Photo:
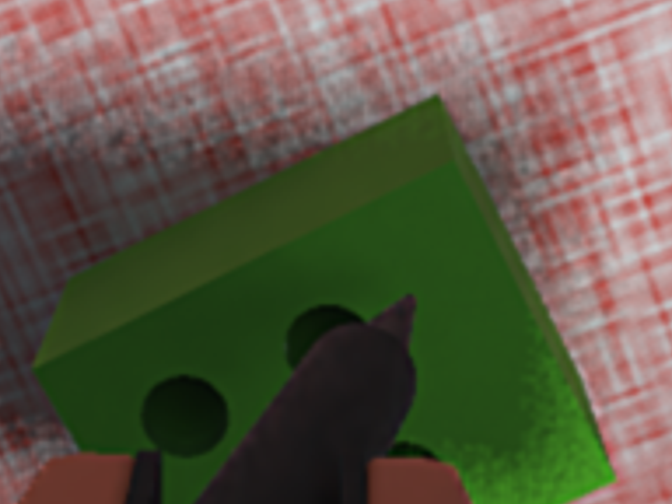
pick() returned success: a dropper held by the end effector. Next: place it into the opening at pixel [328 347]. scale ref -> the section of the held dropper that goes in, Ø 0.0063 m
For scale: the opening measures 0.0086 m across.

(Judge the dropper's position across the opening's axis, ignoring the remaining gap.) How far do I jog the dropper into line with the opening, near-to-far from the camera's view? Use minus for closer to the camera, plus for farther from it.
+9 mm
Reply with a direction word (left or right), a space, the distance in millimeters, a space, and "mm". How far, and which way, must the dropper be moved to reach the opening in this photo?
left 8 mm
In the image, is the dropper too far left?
No
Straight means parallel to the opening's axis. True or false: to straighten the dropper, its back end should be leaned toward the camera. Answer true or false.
false
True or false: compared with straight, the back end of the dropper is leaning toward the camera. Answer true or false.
true
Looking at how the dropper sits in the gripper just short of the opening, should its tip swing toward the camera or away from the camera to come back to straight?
Its tip should swing 6° toward the camera.
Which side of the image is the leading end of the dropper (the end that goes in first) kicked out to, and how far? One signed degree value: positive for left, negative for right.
-9°
